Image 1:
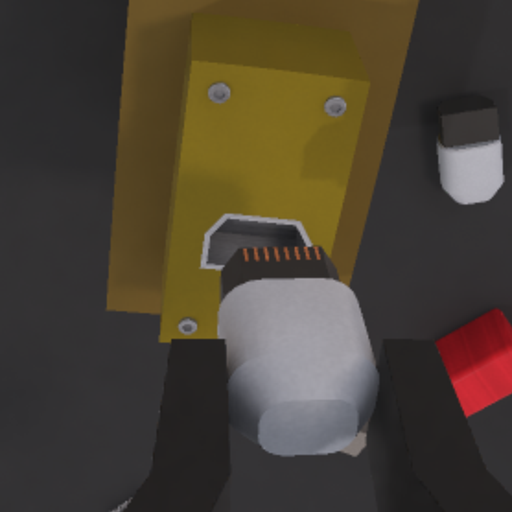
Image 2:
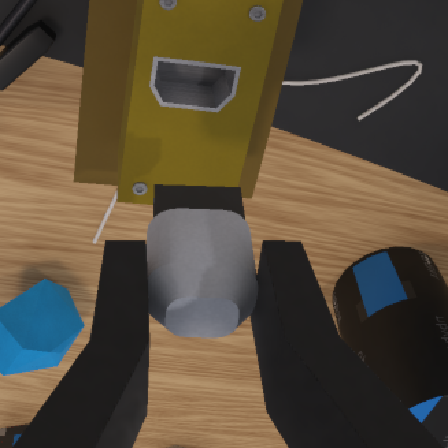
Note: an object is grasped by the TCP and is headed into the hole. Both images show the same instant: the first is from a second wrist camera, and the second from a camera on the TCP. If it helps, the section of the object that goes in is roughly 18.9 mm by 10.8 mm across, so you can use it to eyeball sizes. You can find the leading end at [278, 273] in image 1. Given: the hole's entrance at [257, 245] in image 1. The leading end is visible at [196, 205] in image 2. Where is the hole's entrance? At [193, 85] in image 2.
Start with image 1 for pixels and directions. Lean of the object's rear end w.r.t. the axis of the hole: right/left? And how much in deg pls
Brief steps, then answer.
Leading end at [278, 273]
30 mm back along its center line: [303, 400]
If it were straight, that would be at [293, 398]
The difference has a component of 9.9 px right
At about 7.2 px/mm, that's 9.9 / 7.2 = 1.4 mm
Its rear end leans asin(1.4 / 30) = 3° that way, so its leading end points left
Answer: Right, 3 degrees
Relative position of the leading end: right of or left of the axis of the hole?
Right
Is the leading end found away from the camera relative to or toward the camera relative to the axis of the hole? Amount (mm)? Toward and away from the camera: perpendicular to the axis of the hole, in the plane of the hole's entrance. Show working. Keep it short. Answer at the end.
Image 1: leading end at [278, 273], hole at [257, 245]
Image 2: leading end at [196, 205], hole at [193, 85]
Let g be the gap along the axis, d the offset away from image 1's camera, and s the offset to the right in image 1
s ≈ 3.1 mm
In image 1 it looks 4.9 mm out along the axis: 0.55 g + 0.83 d - 0.01 s = 4.9
In image 2 it looks 26.2 mm out along the axis: 0.45 g - 0.89 d - 0.08 s = 26.2
Solving: g = 30.5 mm, d = -14.3 mm
Answer: Toward, 14.3 mm
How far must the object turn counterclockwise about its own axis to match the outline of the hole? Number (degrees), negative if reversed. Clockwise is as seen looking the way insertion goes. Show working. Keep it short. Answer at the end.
Across its leading end, its midline runs from [220, 274] to [335, 272]
Matched to the hole, that would run from [220, 269] to [334, 277]
So it's rolled about 6° counterclockwise
Answer: -6
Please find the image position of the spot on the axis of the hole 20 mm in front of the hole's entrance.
[263, 306]
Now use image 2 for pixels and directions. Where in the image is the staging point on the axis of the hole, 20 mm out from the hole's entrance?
[201, 125]
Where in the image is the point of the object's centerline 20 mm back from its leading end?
[199, 263]
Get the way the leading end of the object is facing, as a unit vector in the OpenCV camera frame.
[0.05, -0.67, 0.74]
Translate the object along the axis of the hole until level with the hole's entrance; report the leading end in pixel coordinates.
[186, 135]
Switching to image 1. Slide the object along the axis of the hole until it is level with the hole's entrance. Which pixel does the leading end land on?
[266, 181]
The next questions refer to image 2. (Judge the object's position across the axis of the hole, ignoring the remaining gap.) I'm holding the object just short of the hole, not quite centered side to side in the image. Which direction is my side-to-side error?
Leftward.
